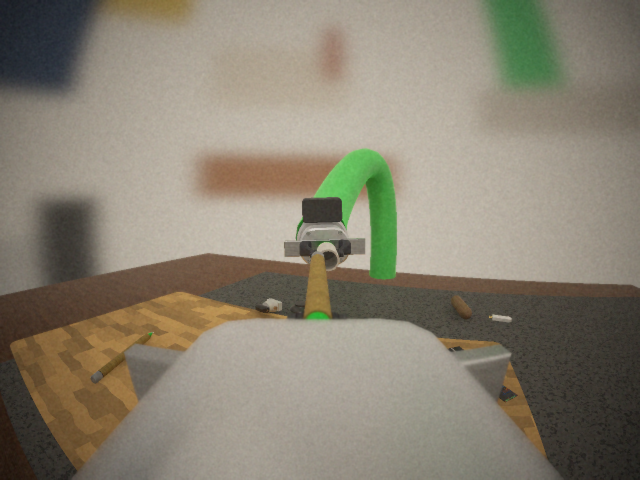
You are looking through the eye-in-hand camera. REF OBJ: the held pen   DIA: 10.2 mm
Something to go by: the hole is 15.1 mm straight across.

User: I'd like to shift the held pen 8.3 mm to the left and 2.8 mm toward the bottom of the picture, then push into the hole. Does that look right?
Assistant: Not yet. That move goes the wrong way. Move the held pen 8.3 mm to the right and 2.8 mm toward the bottom of the picture. Then slide it straight in.
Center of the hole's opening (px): [328, 260]
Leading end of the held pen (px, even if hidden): [317, 257]
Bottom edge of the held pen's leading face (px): [317, 262]
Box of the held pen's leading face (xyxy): [312, 252, 322, 262]
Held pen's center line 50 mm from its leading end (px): [317, 271]
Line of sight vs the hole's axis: 11 degrees
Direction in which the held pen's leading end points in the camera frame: [-0.01, -0.12, 0.99]
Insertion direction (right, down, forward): [-0.01, -0.12, 0.99]
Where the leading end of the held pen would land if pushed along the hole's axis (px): [317, 257]
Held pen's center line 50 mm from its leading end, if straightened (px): [317, 271]
